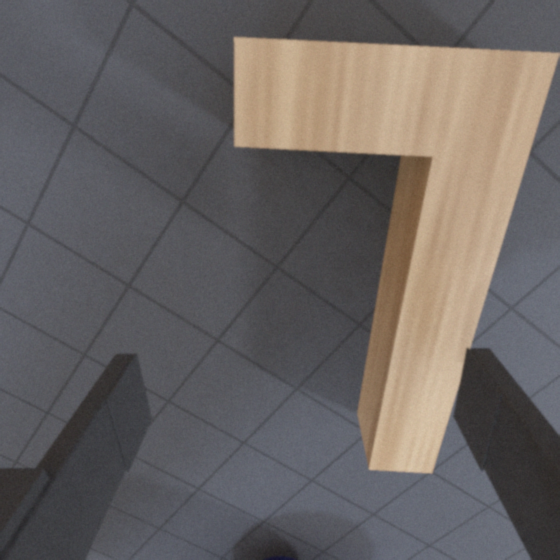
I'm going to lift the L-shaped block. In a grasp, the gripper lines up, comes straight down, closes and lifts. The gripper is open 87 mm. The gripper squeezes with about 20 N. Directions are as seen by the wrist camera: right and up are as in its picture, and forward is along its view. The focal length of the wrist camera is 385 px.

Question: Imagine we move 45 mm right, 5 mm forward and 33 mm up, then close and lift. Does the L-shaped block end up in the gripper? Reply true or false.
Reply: true
